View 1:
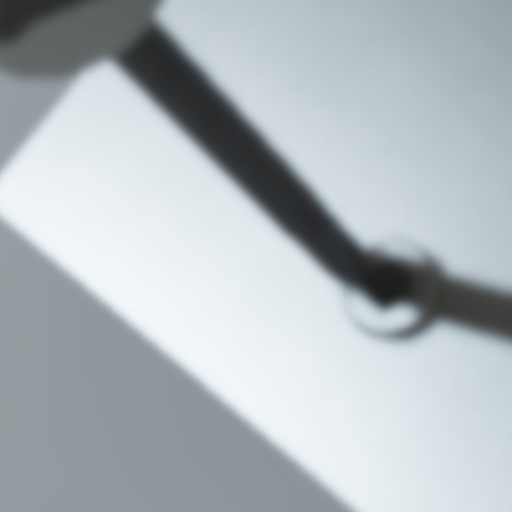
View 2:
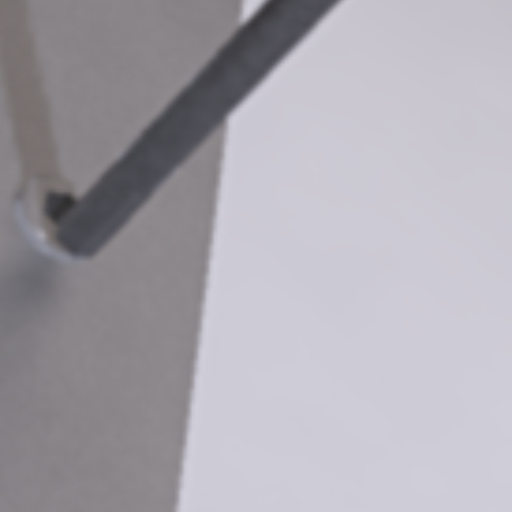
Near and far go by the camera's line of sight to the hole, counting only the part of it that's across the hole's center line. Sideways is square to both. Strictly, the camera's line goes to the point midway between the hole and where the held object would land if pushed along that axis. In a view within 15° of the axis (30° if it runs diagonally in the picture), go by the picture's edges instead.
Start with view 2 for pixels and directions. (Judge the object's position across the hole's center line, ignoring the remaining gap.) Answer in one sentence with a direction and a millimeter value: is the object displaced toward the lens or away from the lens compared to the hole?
It is displaced 3 mm toward the lens.

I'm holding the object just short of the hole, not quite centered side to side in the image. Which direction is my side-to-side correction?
Leftward.

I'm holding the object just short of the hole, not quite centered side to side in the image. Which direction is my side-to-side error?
Rightward.
